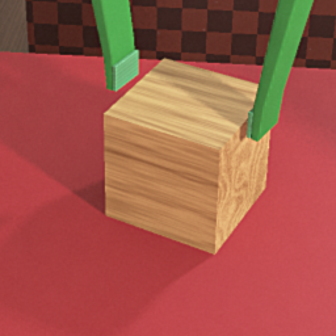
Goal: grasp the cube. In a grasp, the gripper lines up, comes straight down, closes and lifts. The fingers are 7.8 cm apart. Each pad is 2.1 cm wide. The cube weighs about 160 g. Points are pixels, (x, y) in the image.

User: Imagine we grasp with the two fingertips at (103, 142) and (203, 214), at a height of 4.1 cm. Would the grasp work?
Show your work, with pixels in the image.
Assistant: Way in: clear.
The fingers overlap it by 2.4 cm from their tips.
They meet a corner or a slope.
That's too steep for friction to hold.
Answer: No.
